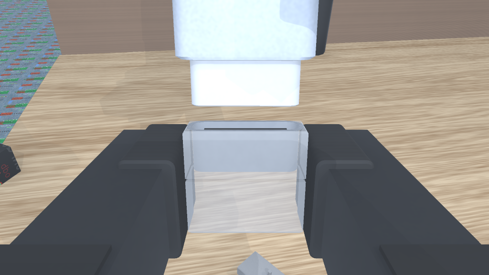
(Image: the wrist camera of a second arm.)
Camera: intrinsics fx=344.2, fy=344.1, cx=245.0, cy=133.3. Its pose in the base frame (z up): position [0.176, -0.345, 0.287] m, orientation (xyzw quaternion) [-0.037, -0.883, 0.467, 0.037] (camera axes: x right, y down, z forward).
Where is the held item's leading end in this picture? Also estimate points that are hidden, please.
x=245, y=103
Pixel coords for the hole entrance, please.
x=245, y=125
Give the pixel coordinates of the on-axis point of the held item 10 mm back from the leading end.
x=245, y=55
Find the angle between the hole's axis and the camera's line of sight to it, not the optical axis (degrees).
74
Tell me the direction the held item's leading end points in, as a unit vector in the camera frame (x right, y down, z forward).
[0.00, 0.95, 0.30]
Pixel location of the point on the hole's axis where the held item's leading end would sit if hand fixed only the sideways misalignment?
x=245, y=103
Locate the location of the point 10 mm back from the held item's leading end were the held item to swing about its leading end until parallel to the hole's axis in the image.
x=245, y=55
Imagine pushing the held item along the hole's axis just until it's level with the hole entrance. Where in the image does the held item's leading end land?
x=245, y=125
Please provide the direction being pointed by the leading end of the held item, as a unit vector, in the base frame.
[0.00, 0.29, -0.96]
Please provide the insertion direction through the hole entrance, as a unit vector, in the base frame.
[0.00, 0.29, -0.96]
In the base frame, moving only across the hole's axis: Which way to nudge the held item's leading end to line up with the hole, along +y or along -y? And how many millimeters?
0.0 mm
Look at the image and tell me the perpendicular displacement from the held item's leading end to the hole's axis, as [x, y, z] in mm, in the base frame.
[0.0, 0.0, 0.0]
